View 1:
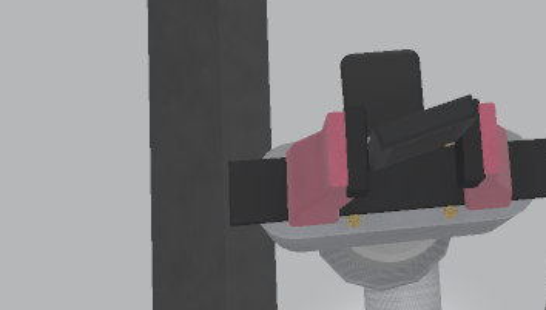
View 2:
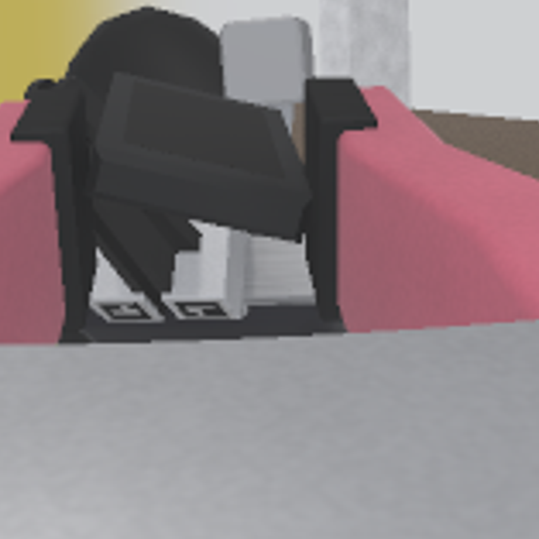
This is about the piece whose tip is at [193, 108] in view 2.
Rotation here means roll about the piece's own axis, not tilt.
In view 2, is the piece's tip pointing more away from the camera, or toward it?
Away

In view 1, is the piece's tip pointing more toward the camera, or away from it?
Toward

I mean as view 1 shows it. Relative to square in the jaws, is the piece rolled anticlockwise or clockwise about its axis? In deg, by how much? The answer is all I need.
Anticlockwise, 16°

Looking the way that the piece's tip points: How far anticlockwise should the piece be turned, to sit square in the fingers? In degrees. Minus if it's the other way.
16
